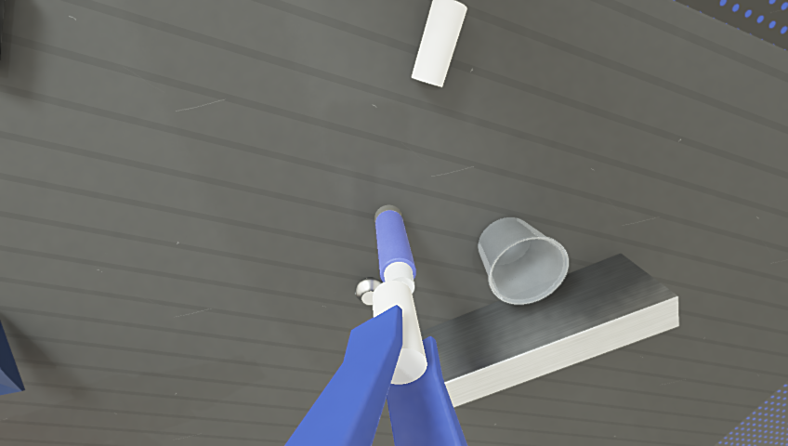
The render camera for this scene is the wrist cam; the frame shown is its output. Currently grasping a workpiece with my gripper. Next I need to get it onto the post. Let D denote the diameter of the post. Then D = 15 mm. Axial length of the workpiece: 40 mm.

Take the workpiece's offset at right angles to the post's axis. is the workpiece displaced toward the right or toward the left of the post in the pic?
toward the left
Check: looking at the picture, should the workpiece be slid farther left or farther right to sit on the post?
Farther right
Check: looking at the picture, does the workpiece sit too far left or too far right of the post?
Too far left
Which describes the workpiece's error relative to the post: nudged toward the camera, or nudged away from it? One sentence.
It's nudged toward the camera.
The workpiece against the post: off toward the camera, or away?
toward the camera
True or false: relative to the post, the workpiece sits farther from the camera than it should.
False
